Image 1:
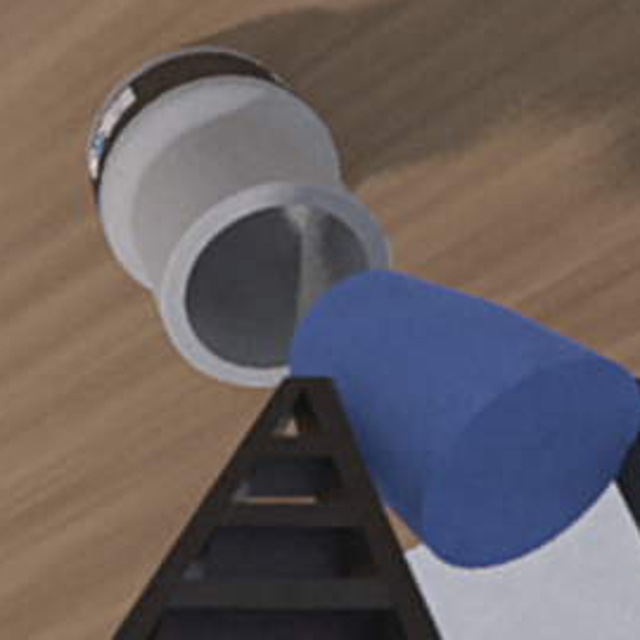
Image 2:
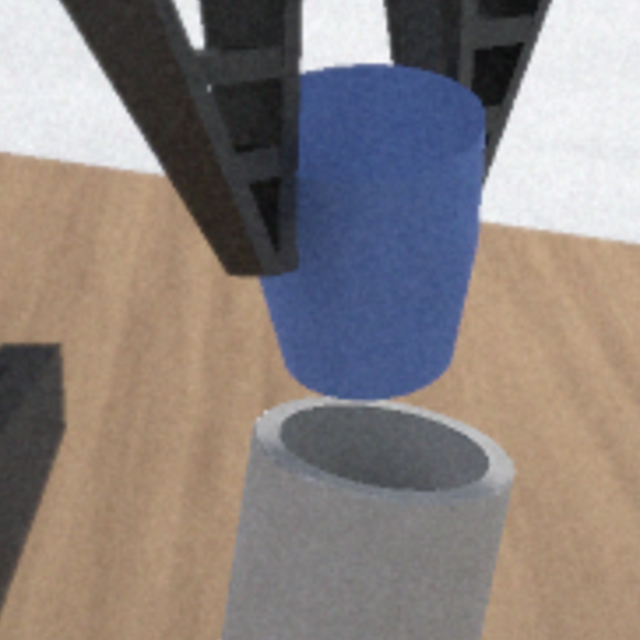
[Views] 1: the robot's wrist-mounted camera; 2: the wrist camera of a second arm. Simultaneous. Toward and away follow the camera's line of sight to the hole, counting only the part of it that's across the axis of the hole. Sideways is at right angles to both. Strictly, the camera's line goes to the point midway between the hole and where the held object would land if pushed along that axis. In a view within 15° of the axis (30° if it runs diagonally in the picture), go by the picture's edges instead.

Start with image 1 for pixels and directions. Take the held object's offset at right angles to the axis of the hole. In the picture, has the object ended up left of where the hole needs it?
No

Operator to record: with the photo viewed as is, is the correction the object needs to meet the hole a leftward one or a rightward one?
Leftward

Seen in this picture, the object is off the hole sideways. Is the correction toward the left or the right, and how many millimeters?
Toward the left, 4.3 mm

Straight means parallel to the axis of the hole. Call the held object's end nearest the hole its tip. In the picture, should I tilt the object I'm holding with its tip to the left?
No

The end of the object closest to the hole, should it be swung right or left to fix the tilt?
It should be swung right.

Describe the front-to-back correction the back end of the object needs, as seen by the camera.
Leaning toward the camera

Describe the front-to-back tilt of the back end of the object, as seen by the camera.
Leaning away from the camera

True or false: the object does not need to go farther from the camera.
True

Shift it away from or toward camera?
Toward
